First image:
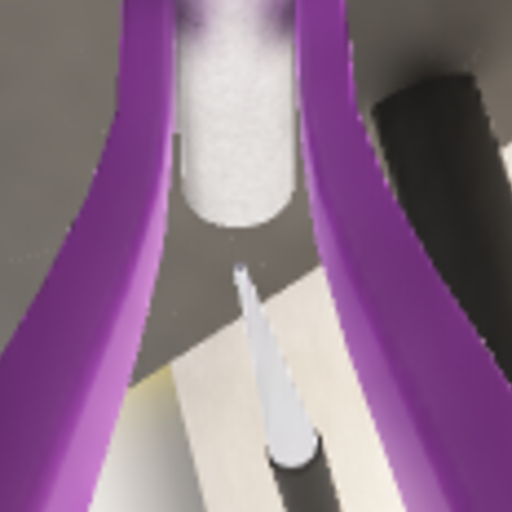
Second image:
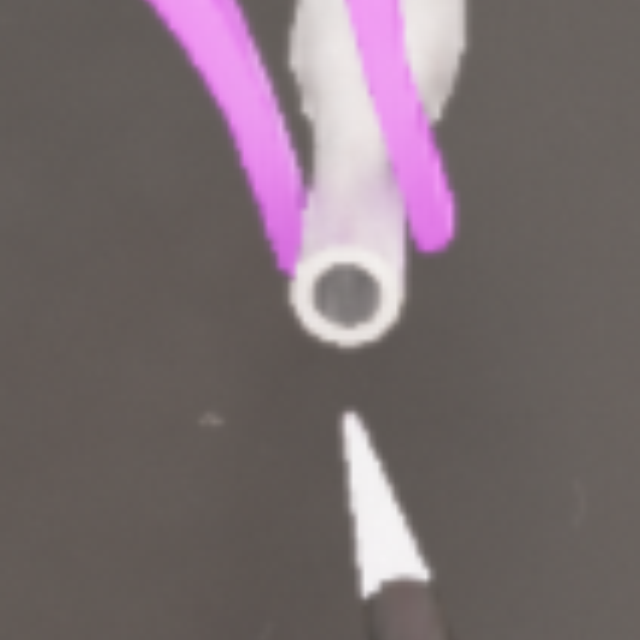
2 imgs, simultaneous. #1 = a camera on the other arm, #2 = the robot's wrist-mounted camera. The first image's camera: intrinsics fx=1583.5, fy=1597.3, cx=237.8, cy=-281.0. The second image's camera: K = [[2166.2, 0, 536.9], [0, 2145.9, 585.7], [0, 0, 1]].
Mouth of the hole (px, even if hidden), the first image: [238, 181]
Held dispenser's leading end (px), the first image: [239, 266]
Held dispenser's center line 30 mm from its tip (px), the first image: [293, 446]
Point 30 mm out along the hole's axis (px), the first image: [243, 397]
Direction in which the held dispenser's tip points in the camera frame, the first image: [-0.19, -0.81, -0.56]
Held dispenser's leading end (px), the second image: [350, 419]
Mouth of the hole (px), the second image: [346, 295]
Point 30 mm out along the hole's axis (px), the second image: [326, 463]
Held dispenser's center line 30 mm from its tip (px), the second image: [402, 609]
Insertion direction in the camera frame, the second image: [-0.02, -0.55, 0.84]
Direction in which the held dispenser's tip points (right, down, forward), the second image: [-0.20, -0.52, 0.83]
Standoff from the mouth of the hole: 16.0 mm
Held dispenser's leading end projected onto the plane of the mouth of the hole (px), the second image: [359, 334]
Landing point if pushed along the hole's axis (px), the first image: [236, 146]

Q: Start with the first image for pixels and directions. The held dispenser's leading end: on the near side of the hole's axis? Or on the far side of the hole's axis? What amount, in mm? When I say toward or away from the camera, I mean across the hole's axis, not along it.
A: Far side, 3.9 mm

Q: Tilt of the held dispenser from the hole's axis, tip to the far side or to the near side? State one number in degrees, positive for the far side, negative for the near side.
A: -2

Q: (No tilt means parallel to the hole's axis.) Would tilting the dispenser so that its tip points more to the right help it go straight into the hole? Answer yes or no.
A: yes

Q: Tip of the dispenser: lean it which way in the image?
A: Right

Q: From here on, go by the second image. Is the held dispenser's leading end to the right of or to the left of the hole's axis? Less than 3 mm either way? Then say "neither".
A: neither

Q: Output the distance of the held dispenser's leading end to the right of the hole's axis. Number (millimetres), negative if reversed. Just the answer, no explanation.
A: 1.5
